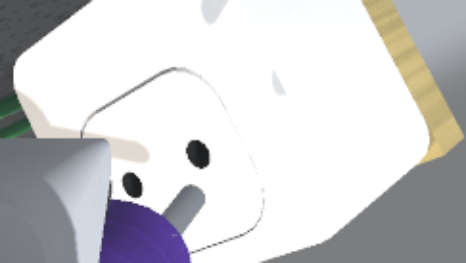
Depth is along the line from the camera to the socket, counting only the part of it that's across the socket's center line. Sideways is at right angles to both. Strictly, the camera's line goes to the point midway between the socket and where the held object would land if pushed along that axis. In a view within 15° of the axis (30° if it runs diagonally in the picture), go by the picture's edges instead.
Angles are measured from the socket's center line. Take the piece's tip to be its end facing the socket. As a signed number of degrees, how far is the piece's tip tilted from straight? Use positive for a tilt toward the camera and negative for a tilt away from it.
-13°

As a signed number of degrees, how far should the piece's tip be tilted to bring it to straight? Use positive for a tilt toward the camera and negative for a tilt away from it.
+13°

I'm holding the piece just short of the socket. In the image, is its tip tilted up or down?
Up

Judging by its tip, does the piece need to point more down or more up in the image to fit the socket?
down

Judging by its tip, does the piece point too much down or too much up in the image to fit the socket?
up

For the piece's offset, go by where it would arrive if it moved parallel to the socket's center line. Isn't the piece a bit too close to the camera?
Yes

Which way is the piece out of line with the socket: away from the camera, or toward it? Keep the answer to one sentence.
It is out of line toward the camera.

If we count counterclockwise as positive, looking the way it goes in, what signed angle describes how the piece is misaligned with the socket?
-33°

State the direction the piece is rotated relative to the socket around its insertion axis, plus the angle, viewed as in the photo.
clockwise, 33°

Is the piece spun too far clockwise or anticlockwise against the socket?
clockwise
